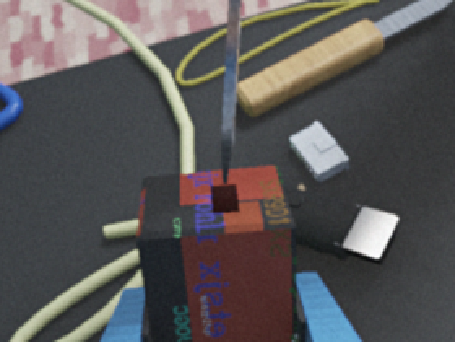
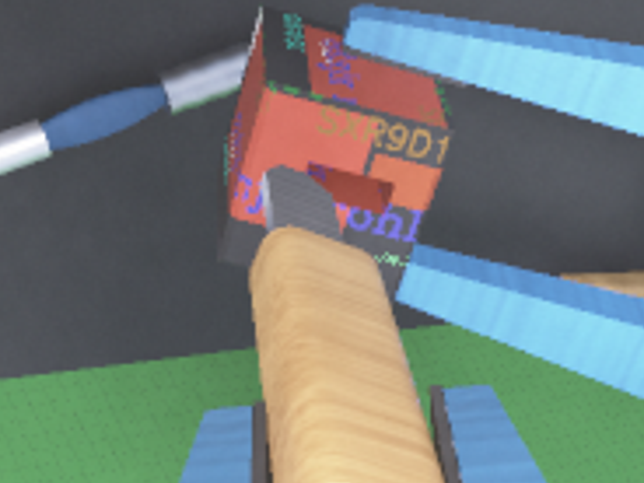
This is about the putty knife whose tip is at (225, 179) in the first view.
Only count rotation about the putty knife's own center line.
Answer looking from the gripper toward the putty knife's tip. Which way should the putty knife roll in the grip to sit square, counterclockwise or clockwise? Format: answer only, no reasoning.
Counterclockwise
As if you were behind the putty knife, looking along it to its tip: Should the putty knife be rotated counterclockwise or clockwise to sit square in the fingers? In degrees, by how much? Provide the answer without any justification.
27° counterclockwise
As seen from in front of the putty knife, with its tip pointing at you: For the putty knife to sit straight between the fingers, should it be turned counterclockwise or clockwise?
Clockwise
